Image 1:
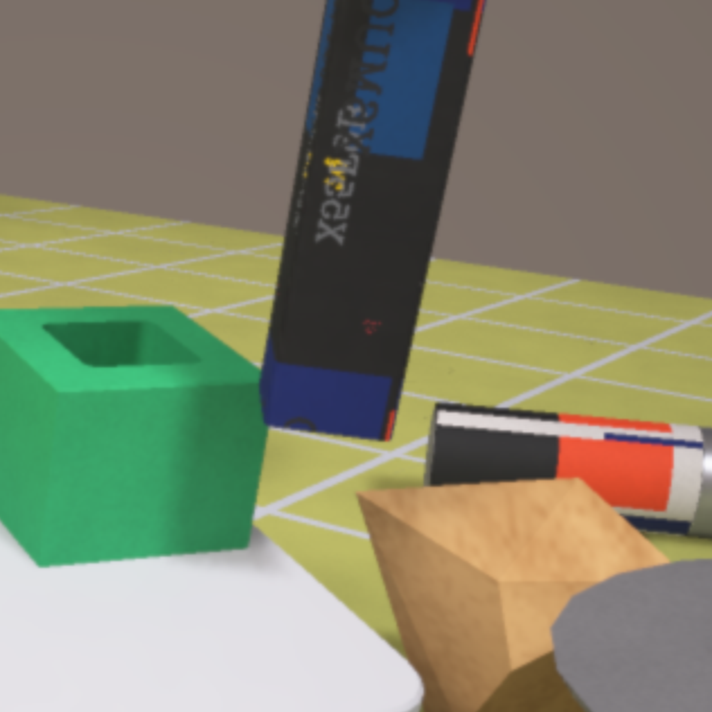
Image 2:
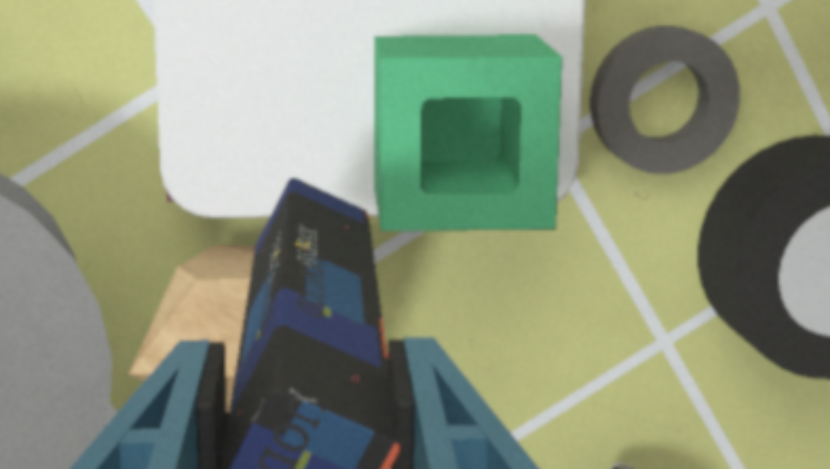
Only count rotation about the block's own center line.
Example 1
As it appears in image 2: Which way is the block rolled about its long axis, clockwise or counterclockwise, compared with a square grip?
clockwise

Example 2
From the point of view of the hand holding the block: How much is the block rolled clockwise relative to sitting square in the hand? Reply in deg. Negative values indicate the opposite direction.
26
